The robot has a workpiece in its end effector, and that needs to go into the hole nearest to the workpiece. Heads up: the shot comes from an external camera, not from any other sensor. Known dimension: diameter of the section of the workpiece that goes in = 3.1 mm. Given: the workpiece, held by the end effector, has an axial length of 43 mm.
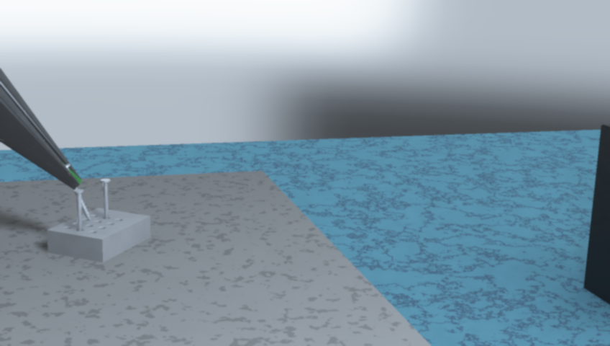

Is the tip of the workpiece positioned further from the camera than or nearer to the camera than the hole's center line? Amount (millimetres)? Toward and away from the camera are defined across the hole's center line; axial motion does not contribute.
Hard to tell from this view: probably between 9.0 mm nearer and 2.0 mm further. A closer look or another angle would help.

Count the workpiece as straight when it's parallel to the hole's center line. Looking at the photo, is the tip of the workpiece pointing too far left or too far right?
It's pointing too far right.

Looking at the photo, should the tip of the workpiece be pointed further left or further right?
It should be pointed further left.

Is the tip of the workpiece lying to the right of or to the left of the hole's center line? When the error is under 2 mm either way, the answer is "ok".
ok

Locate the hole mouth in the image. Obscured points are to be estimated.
(89, 225)

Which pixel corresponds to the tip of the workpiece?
(90, 221)

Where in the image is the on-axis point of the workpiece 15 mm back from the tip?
(81, 202)

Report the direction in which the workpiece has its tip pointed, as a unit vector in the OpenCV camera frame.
[0.34, 0.90, 0.27]

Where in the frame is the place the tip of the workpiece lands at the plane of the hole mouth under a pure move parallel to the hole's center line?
(90, 226)
